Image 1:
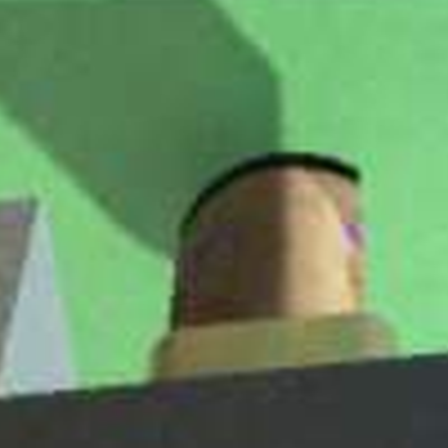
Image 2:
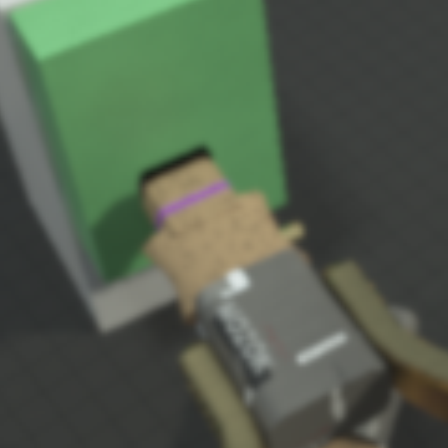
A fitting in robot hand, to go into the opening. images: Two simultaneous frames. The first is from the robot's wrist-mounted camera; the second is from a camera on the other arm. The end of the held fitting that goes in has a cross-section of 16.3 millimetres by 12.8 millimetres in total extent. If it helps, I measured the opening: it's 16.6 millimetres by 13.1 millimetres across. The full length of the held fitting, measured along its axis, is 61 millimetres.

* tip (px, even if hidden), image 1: (293, 273)
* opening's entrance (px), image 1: (293, 260)
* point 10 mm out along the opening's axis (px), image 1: (292, 329)
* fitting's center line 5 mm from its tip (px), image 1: (293, 307)
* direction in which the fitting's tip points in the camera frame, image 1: [0.02, -0.56, 0.83]
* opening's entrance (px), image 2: (175, 173)
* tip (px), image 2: (179, 186)
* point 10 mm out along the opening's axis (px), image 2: (197, 205)
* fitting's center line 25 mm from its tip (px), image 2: (236, 272)
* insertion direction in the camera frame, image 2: [-0.52, -0.62, 0.59]
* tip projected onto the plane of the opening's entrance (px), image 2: (171, 174)
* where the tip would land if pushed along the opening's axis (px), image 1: (293, 249)

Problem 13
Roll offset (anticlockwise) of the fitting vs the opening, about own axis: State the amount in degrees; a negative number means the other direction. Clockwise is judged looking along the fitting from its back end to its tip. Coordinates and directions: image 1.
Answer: 0

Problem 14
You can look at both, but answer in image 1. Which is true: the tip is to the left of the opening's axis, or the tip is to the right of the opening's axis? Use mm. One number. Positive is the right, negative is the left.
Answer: 0.0

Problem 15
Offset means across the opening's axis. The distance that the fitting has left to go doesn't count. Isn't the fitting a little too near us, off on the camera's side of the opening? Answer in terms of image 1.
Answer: Yes

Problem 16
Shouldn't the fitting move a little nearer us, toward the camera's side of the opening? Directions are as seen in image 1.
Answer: No
